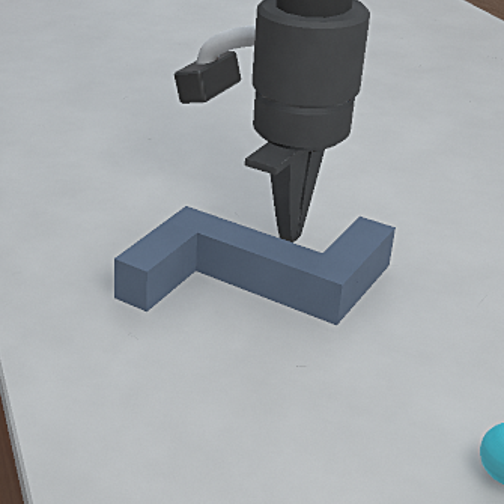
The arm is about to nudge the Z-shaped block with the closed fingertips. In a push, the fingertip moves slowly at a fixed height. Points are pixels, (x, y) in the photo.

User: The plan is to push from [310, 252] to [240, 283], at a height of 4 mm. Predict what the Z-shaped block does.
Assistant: It slides along with almost no turn.
